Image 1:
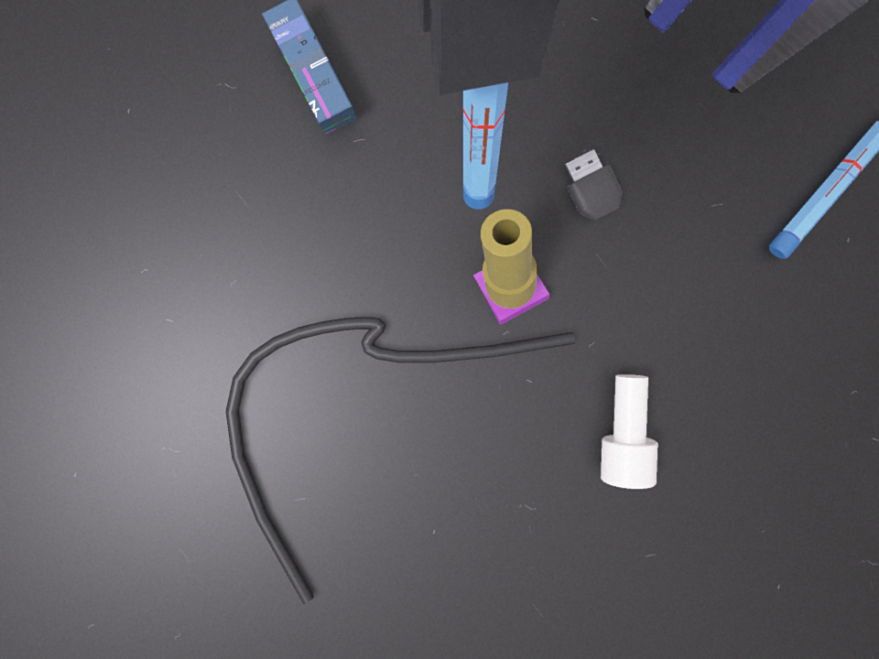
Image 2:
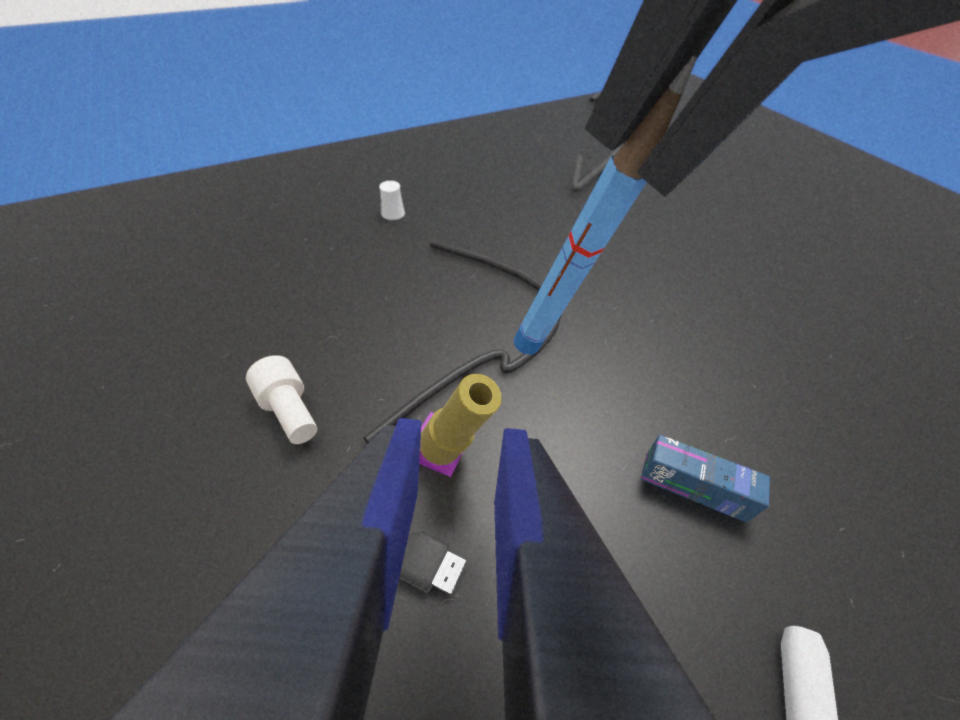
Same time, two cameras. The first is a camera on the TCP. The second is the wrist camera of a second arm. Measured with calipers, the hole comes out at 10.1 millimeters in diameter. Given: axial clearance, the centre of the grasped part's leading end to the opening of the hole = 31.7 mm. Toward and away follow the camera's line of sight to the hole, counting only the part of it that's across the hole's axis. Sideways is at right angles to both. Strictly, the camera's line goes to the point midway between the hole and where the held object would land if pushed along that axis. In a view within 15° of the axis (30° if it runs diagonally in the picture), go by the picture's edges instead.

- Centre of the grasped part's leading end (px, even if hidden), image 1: [478, 195]
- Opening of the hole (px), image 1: [506, 232]
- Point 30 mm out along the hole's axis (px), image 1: [502, 193]
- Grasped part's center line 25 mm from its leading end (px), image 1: [480, 159]
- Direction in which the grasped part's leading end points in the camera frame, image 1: [0.04, 0.19, 0.98]
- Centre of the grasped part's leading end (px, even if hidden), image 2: [525, 344]
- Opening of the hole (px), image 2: [480, 393]
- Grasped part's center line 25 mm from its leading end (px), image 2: [551, 301]
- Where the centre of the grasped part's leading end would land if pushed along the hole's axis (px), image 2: [492, 384]
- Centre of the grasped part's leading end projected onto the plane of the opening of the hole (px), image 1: [485, 236]
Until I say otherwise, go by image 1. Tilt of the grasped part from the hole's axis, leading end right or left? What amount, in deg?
5° left
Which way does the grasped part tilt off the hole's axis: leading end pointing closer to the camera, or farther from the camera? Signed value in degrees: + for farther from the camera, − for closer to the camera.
5
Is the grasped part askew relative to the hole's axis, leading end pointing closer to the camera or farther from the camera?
Farther
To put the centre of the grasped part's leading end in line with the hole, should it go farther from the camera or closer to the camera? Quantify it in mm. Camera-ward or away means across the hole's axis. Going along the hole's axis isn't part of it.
0.3 mm farther
